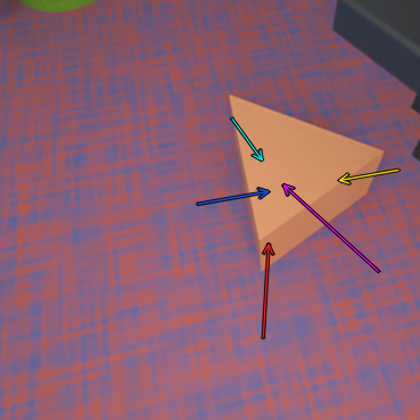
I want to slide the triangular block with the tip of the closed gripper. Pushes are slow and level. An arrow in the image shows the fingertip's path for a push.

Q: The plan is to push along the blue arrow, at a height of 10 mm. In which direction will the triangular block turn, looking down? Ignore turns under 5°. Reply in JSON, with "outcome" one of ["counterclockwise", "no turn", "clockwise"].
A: {"outcome": "no turn"}

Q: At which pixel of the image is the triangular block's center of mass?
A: (288, 180)

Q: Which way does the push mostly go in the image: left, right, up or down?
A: right

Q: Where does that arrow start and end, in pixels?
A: From (197, 204) to (268, 191)
